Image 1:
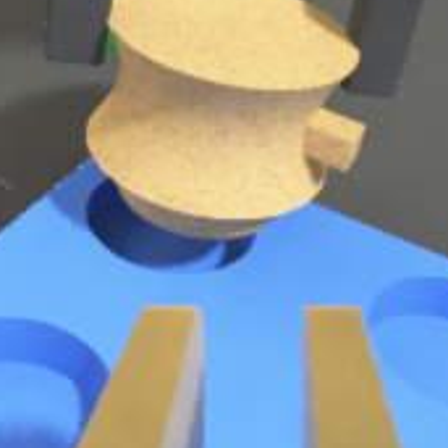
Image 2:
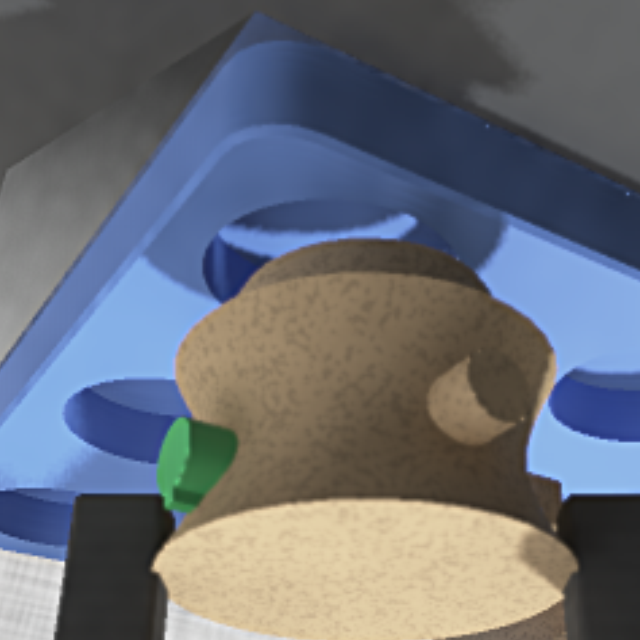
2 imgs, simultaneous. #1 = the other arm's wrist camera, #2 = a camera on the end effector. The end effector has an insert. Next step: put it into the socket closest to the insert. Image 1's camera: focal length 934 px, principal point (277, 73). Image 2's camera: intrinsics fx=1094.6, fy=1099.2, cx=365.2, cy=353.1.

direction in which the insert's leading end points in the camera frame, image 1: [-0.21, 0.88, 0.43]
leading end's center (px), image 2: (365, 313)
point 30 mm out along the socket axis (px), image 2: (321, 515)
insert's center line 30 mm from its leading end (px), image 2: (365, 561)
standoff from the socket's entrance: 5.5 mm
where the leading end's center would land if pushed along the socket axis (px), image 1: (194, 212)
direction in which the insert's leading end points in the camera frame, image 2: [0.00, -0.86, 0.51]
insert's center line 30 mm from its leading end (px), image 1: (231, 38)
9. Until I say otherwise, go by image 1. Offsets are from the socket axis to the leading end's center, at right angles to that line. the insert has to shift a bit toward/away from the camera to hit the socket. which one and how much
toward, 2.1 mm
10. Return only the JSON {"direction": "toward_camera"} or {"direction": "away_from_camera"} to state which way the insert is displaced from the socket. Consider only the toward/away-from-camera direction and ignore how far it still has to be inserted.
{"direction": "away_from_camera"}
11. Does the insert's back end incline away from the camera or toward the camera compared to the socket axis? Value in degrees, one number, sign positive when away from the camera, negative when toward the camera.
1.6
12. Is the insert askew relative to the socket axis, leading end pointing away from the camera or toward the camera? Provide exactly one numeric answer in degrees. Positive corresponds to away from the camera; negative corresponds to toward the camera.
-1.6
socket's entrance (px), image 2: (332, 278)
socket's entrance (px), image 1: (172, 216)
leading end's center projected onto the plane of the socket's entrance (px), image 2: (366, 273)
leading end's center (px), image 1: (199, 188)
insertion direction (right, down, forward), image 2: [0.02, -0.87, 0.49]
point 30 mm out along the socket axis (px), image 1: (198, 70)
